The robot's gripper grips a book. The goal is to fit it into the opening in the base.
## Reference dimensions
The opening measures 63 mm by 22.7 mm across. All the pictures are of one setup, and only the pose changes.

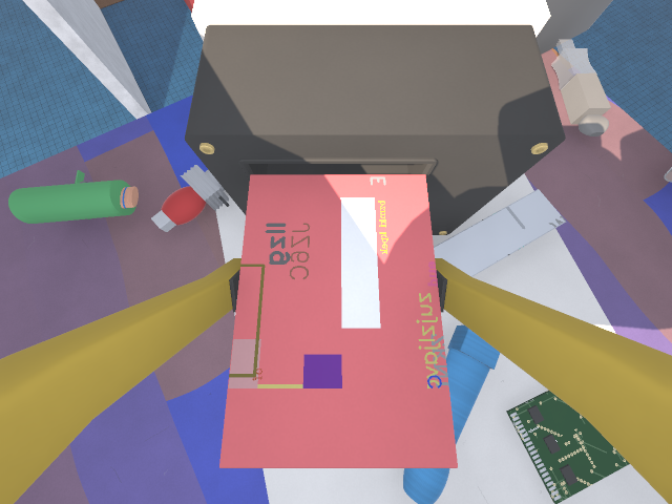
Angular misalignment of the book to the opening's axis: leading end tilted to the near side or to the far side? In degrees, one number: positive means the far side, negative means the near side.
0.0

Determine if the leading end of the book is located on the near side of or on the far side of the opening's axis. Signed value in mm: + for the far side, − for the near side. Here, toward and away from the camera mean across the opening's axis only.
0

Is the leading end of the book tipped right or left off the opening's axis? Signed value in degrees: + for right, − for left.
0.0

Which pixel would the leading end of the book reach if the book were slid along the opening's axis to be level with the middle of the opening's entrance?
[337, 183]

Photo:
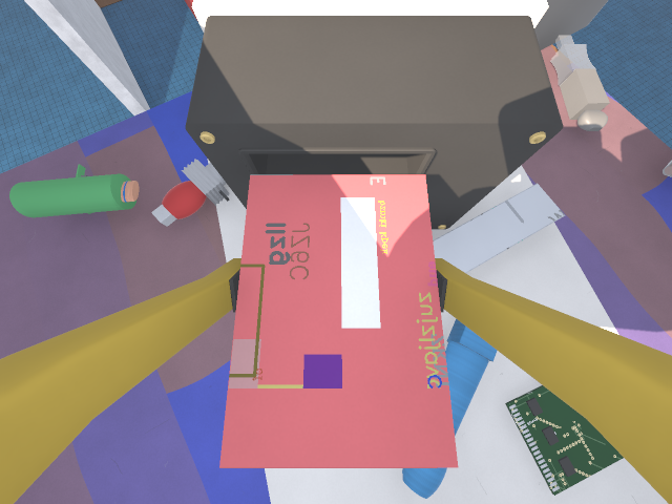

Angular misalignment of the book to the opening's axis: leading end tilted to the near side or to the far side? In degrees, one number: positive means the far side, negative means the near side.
0.0

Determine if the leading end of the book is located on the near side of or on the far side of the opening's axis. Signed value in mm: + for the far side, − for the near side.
0

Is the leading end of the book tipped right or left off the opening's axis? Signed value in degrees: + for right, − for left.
-0.1

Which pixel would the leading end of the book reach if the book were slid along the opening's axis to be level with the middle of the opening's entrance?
[337, 174]

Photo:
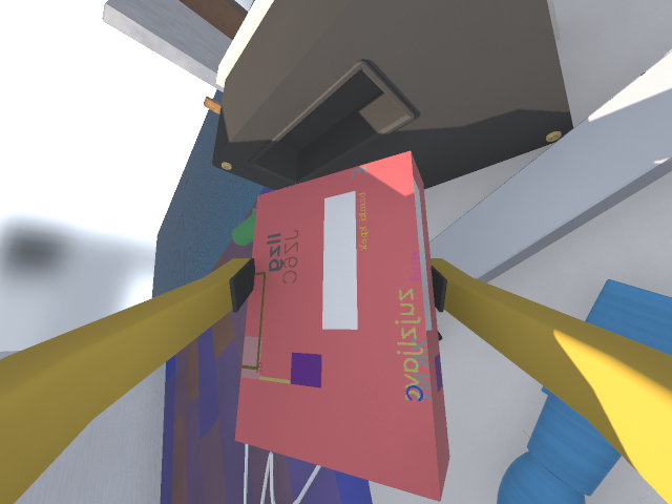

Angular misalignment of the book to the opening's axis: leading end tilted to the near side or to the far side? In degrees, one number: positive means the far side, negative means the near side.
1.0

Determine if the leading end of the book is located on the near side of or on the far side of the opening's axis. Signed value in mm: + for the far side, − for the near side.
3

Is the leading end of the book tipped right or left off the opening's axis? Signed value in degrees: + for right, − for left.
-0.9

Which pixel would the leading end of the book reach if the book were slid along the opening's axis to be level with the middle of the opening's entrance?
[337, 150]
